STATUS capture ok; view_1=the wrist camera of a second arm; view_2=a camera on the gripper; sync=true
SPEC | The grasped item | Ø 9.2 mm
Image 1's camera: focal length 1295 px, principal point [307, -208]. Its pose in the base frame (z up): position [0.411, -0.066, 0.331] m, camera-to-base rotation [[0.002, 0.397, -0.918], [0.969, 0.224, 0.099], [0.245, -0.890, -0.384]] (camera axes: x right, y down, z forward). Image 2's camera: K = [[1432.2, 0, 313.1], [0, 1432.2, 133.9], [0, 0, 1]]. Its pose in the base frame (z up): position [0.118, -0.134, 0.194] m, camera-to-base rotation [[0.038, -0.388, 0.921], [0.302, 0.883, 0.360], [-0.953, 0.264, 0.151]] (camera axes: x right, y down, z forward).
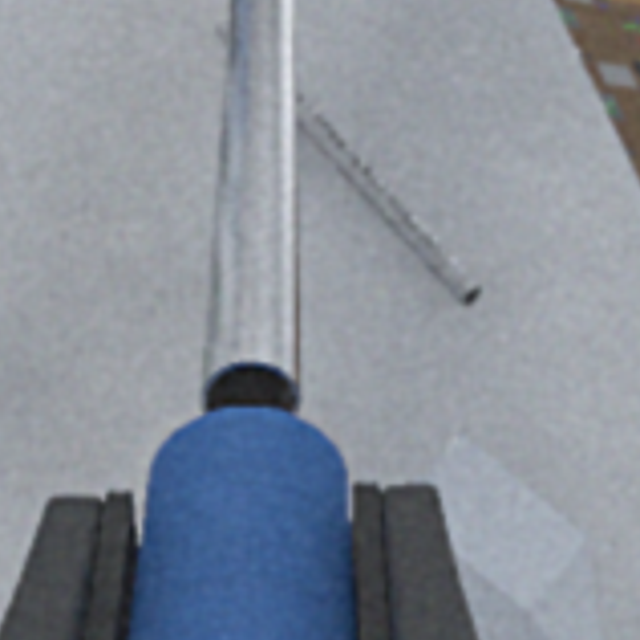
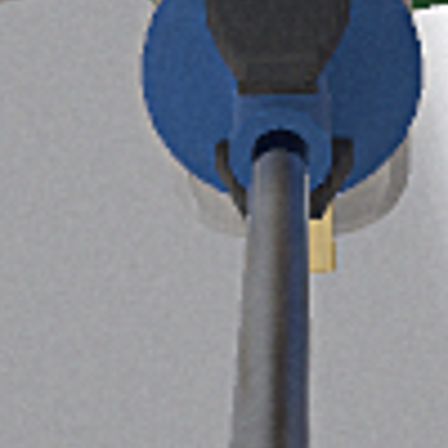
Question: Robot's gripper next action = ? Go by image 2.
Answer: It's lined up and straight, so guide it straight in.
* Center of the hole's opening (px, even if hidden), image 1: [248, 481]
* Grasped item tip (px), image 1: [250, 400]
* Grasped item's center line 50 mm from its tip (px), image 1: [259, 87]
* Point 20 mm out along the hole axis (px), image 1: [254, 309]
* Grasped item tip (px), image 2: [279, 176]
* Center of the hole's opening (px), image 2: [280, 156]
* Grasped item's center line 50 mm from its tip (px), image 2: [274, 332]
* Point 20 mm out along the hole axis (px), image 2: [279, 207]
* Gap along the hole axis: 8.4 mm
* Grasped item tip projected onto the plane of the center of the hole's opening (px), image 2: [279, 156]
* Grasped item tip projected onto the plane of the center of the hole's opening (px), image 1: [247, 479]

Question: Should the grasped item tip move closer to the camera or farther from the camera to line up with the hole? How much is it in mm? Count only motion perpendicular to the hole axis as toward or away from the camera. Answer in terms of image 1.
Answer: Farther, 0.2 mm

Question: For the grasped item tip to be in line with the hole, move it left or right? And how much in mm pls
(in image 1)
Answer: Right, 0.1 mm
